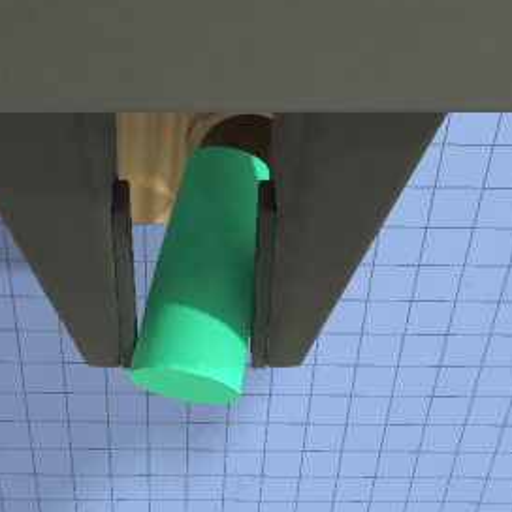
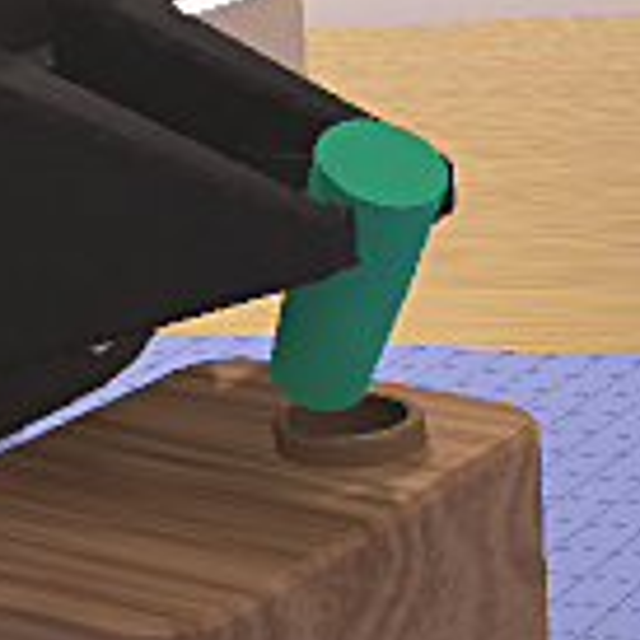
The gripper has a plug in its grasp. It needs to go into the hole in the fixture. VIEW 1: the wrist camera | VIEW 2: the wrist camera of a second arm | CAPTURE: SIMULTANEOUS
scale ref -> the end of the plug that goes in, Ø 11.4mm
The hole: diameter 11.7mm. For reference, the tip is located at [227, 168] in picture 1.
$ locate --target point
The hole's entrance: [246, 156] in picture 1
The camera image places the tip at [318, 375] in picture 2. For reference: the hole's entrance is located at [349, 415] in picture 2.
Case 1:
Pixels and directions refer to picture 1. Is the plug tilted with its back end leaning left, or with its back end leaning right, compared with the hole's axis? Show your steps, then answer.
Tip at [227, 168]
20 mm back along its center line: [195, 330]
If it were straight, that would be at [232, 285]
The difference has a component of 42.0 px left
At about 9.57 px/mm, that's 42.0 / 9.57 = 4.4 mm
Its back end leans asin(4.4 / 20) = 13° that way, so its tip points right
Answer: Left
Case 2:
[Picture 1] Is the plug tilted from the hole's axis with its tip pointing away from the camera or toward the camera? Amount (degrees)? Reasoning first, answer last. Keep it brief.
If it were straight, the plug would be seen about 36° from end-on
It's seen about 62° from end-on
Its back end leans 62 - 36 = 26° away from the camera, so its tip points toward the camera
Answer: Toward, 26°
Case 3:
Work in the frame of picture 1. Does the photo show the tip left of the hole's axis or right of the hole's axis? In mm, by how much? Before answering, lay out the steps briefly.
Tip at [227, 168], hole at [246, 156]
Gap along the axis ≈ 4.7 mm
Pushed straight in, it lands at [226, 144]
Its miss has a component of 19.3 px left
Scale that way ≈ 8.45 px/mm
Offset = 19.3 / 8.45 = 2.3 mm
Answer: Left, 2.3 mm
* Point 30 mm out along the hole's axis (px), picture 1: [258, 333]
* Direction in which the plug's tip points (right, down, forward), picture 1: [0.19, -0.93, 0.30]
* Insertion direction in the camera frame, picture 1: [0.00, -0.71, 0.70]
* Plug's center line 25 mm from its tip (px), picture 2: [379, 175]
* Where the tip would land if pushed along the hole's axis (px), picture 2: [321, 421]
